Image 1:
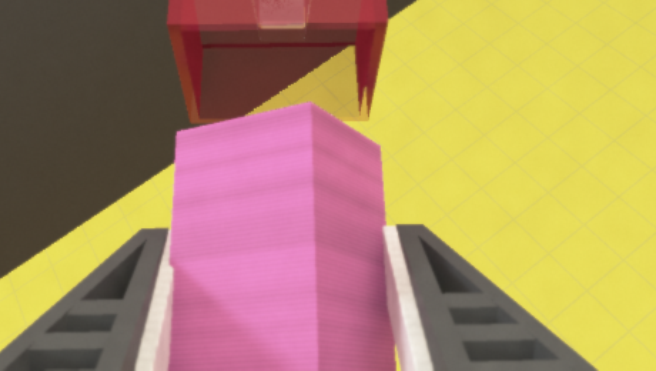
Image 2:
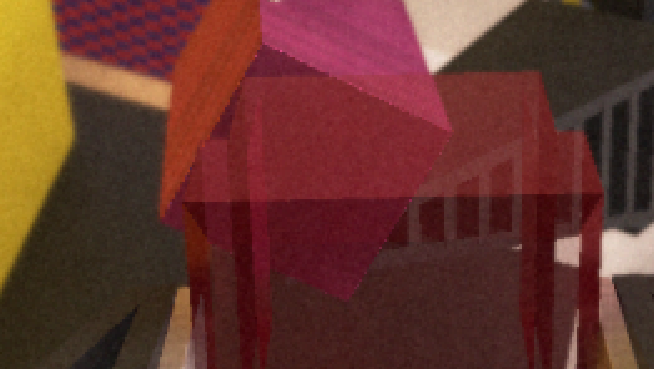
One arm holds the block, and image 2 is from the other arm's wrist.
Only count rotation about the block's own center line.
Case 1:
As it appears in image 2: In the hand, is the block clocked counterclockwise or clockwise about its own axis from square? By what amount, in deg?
clockwise, 31 deg
